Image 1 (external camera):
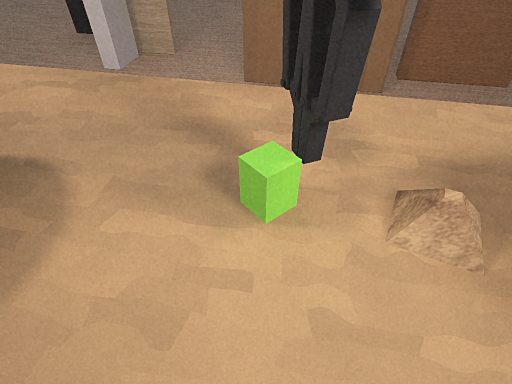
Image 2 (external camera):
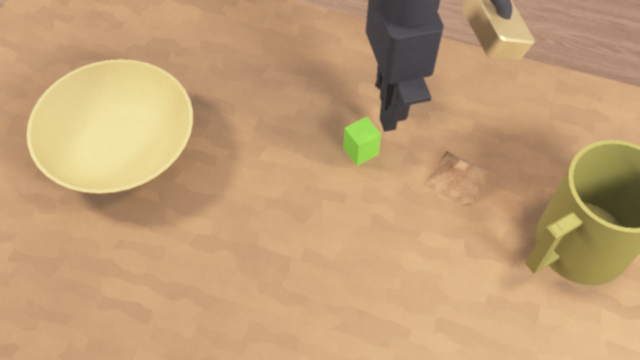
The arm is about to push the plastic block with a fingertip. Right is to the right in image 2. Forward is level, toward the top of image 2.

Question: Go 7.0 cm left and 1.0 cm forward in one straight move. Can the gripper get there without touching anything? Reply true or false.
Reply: false
